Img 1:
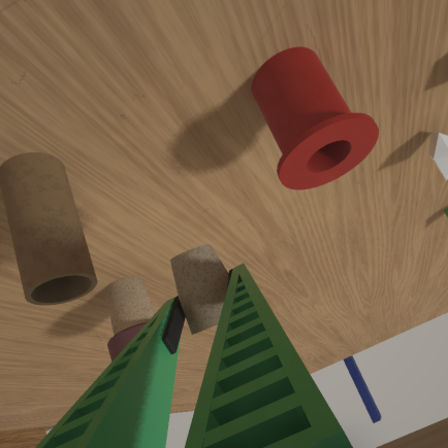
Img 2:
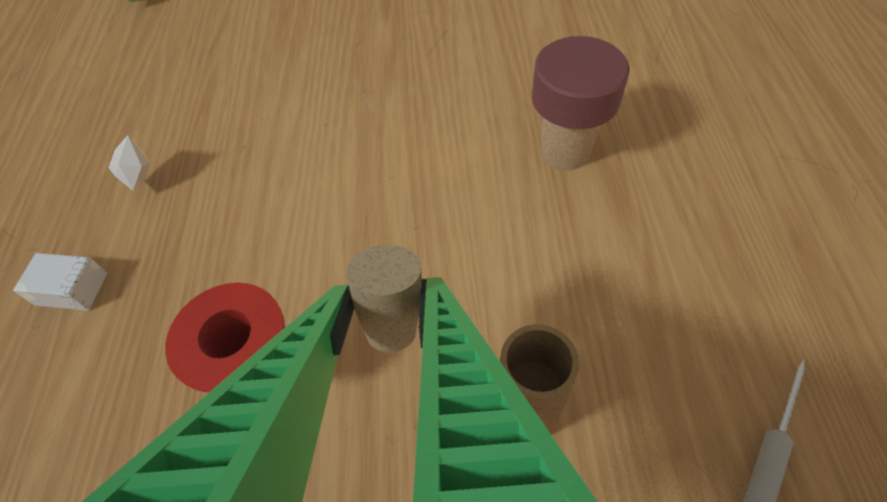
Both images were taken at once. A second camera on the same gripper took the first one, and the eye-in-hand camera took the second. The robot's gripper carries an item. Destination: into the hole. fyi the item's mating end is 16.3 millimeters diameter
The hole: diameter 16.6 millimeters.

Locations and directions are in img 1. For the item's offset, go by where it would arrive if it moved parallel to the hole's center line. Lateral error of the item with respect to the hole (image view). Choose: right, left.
Right
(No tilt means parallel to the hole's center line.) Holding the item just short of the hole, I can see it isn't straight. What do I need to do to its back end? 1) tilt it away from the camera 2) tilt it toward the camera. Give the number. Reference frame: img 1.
2
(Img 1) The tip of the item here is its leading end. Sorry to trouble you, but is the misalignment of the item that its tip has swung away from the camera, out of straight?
No
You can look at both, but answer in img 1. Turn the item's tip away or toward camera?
away
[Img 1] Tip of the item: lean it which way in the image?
Right
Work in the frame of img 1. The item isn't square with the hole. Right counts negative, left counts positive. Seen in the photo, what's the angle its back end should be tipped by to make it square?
4.2°
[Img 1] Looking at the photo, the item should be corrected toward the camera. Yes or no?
No
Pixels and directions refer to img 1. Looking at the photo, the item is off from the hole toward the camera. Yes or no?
Yes
